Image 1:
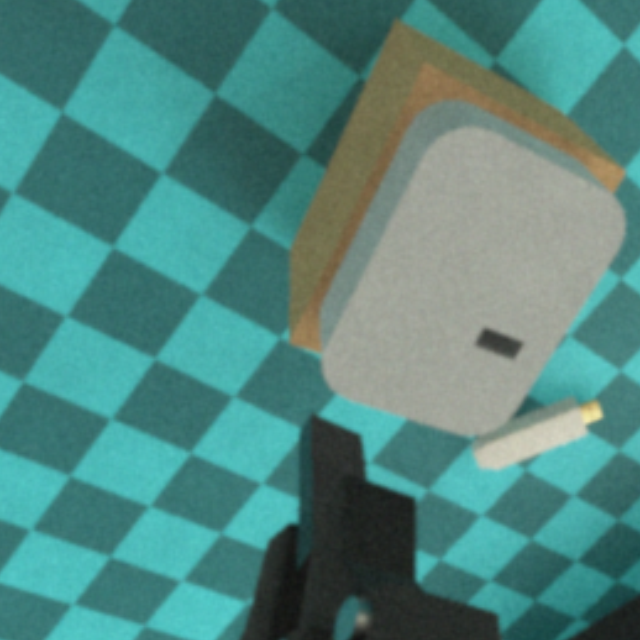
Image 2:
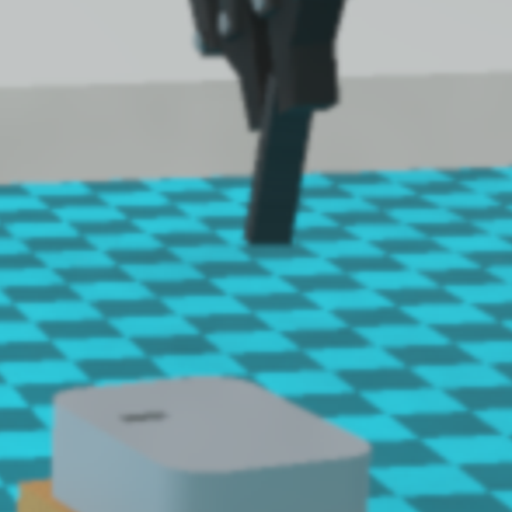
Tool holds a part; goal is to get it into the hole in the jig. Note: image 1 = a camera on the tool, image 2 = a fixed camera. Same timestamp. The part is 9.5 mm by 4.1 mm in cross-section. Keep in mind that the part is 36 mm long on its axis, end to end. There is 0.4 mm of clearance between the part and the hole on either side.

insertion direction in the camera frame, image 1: [-0.23, -0.52, 0.82]
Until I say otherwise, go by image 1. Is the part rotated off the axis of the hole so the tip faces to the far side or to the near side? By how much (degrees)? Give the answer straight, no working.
8 degrees to the far side
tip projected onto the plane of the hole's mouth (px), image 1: x=325, y=340
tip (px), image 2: x=267, y=242
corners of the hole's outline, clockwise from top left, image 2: x=116, y=416, x=161, y=411, x=172, y=417, x=127, y=422
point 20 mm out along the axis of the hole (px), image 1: x=521, y=396
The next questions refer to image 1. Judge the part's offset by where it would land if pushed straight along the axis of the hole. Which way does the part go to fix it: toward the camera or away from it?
Away from the camera, 11 mm.
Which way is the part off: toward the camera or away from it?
Toward the camera, 11 mm.
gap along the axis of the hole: 31 mm
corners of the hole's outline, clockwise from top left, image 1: x=484, y=327, x=524, y=342, x=513, y=360, x=473, y=345
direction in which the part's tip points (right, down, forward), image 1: [-0.24, -0.39, 0.89]
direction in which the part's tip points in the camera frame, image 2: [-0.09, 0.94, 0.34]
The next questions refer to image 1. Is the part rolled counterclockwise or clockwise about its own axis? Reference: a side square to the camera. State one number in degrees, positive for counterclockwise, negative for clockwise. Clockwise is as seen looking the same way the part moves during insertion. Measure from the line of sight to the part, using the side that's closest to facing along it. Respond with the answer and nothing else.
-31
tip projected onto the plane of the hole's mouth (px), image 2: x=261, y=385
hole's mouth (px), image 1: x=499, y=343
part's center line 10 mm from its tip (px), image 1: x=332, y=464
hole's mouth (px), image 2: x=144, y=417
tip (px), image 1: x=330, y=433
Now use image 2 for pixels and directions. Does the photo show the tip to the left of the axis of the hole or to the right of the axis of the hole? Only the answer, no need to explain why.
right
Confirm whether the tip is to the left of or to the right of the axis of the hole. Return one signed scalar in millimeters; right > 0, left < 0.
24
